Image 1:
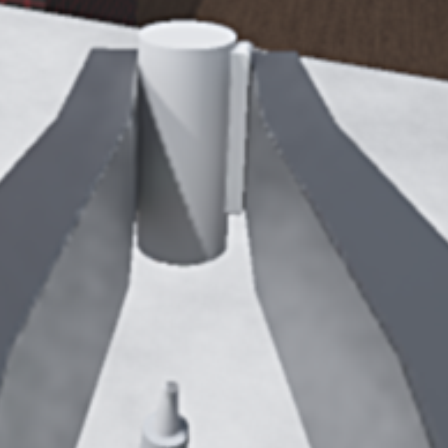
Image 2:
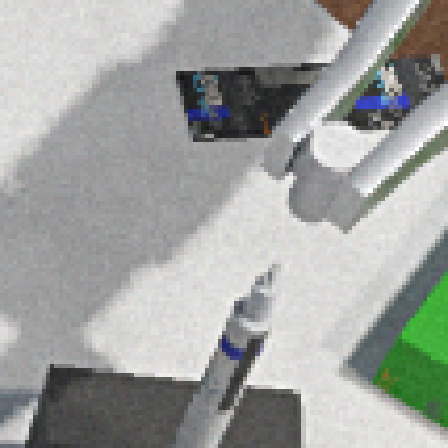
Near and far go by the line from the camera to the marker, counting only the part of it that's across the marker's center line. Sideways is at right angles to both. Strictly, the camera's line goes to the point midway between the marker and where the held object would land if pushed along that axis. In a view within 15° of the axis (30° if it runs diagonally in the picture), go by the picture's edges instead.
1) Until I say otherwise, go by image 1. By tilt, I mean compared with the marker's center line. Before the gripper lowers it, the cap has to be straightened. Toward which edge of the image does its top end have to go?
Right
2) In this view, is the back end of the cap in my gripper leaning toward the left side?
Yes
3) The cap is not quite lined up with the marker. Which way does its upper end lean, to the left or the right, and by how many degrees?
To the left, 5°
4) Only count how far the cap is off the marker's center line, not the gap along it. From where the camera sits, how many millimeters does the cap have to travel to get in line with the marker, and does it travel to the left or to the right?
0.8 mm, to the right
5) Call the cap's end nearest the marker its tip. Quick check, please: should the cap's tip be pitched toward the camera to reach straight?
No
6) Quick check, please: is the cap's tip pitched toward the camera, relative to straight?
Yes
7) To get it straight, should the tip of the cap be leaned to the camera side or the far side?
Lean it 11° to the far side.
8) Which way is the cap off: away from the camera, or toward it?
toward
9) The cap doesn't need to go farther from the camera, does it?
Yes, it does.
